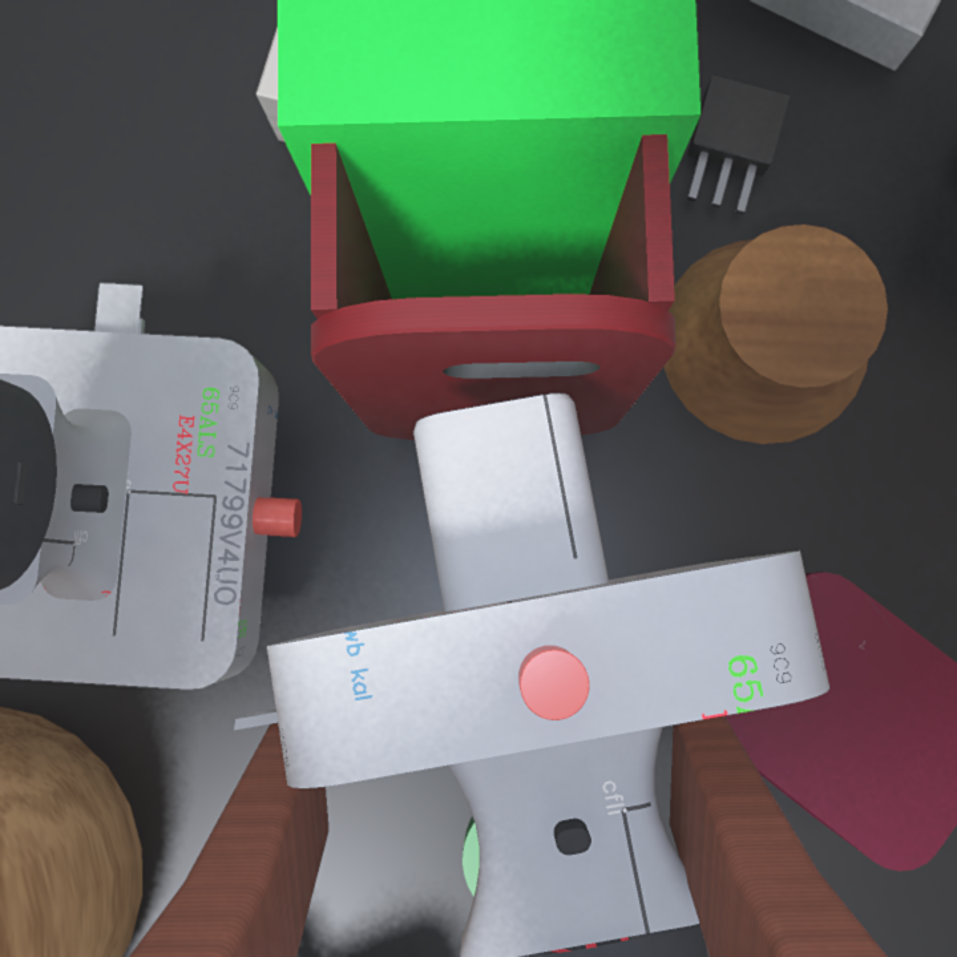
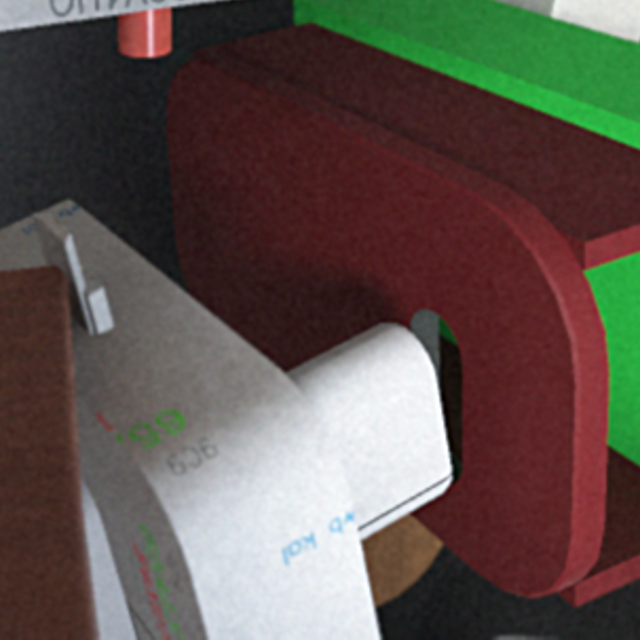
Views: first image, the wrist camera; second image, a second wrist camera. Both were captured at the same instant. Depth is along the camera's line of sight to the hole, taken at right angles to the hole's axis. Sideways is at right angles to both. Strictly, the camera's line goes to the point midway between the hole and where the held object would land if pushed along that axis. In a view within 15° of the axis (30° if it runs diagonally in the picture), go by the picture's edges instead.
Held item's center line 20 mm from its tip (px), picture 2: [259, 492]

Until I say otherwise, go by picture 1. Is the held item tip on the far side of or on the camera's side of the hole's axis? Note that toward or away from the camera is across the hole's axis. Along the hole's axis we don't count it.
Camera's side

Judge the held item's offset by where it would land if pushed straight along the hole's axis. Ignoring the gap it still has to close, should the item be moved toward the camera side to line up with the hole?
No
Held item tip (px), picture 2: [418, 405]
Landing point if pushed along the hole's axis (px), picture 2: [466, 387]

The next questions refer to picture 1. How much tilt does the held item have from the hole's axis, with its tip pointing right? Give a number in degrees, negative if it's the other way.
-9
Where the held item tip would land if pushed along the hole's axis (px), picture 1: [491, 362]

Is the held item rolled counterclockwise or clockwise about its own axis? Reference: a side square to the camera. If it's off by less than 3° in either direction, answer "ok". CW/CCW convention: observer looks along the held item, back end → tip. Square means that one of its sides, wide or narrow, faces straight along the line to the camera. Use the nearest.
ok
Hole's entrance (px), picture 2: [436, 397]

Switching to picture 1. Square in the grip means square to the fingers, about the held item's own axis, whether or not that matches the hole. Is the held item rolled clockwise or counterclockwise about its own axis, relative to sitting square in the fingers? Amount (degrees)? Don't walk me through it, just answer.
0°
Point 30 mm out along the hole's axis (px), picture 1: [526, 593]
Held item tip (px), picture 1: [492, 410]
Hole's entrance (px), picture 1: [521, 370]

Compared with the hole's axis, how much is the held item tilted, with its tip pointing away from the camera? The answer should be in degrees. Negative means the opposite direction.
0
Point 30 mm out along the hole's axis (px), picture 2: [200, 484]
